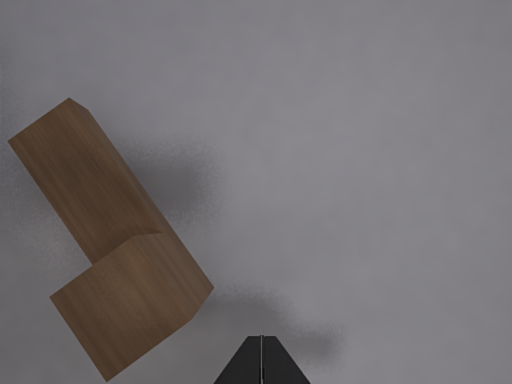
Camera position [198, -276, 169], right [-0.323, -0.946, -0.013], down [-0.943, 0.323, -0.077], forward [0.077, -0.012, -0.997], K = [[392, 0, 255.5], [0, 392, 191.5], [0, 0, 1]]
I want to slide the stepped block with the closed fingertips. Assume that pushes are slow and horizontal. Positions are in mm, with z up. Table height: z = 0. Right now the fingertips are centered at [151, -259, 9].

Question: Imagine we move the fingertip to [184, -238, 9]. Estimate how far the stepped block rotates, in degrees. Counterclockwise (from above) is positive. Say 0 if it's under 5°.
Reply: 0

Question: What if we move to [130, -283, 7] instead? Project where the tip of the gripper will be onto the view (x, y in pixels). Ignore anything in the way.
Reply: [335, 378]

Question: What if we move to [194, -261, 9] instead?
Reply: [232, 244]
